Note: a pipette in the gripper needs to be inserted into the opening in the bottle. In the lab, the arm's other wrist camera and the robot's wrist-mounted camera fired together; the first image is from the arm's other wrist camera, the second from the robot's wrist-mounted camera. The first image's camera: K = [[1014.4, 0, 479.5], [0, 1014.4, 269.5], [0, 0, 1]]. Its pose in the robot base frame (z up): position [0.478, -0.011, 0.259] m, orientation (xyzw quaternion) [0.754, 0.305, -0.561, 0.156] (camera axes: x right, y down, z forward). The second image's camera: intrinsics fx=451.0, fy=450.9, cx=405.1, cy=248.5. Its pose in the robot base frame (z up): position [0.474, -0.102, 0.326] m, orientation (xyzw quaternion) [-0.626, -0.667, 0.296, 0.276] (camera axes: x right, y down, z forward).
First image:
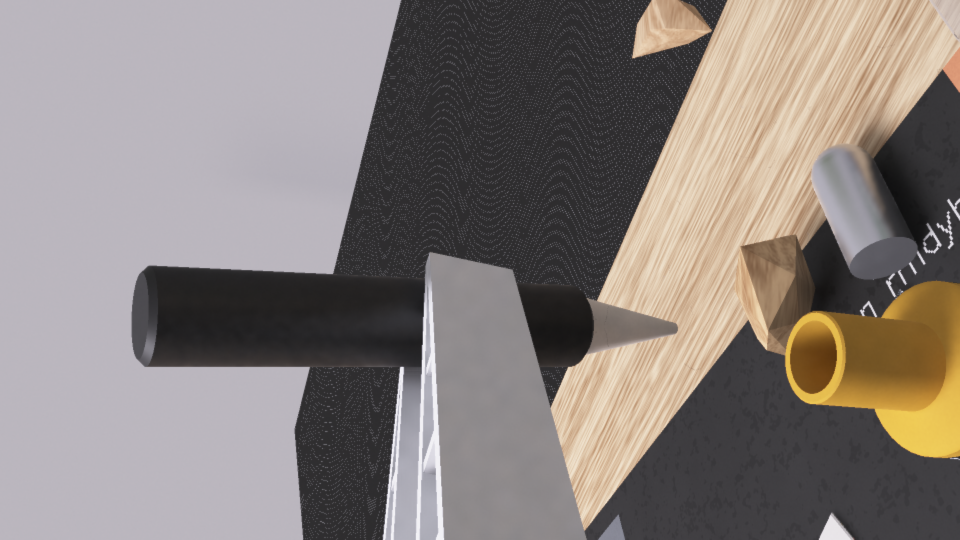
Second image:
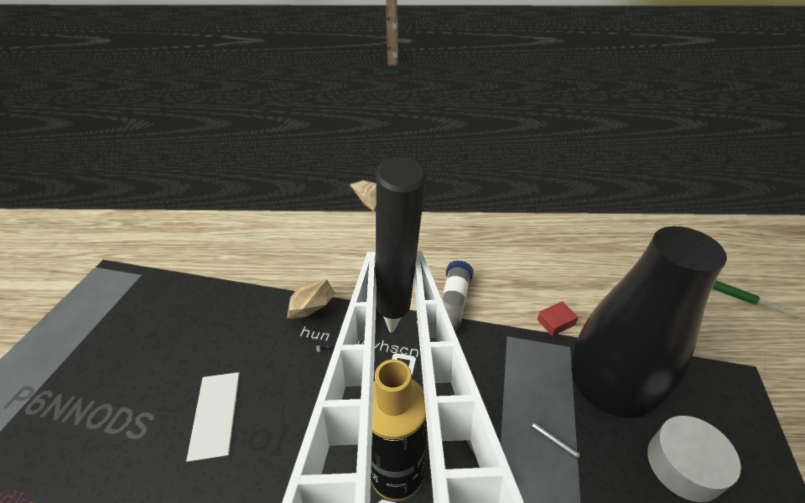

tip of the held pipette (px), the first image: (674, 328)
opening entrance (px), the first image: (812, 357)
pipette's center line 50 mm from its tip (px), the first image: (430, 322)
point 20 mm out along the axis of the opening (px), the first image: (721, 348)
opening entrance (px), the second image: (393, 374)
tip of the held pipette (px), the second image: (391, 330)
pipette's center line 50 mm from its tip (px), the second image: (395, 265)
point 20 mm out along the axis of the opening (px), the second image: (392, 349)
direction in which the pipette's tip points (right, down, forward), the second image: [-0.05, 0.61, 0.79]
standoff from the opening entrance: 27.6 mm
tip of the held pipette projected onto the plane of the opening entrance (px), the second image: (392, 365)
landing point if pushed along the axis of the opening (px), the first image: (800, 341)
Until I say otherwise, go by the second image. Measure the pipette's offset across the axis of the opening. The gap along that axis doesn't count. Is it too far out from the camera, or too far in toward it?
Too far out from the camera, 5.0 mm.
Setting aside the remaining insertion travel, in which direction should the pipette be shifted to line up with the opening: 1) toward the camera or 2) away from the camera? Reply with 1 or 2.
1
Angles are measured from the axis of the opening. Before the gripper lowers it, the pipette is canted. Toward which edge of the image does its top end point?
Right
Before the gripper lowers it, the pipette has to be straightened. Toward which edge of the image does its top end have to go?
Left
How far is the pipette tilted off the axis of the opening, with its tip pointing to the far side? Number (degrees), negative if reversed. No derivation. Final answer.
+10
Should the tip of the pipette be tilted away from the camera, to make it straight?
No
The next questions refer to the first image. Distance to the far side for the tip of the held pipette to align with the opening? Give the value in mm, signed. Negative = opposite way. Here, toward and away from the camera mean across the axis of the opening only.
-4.2
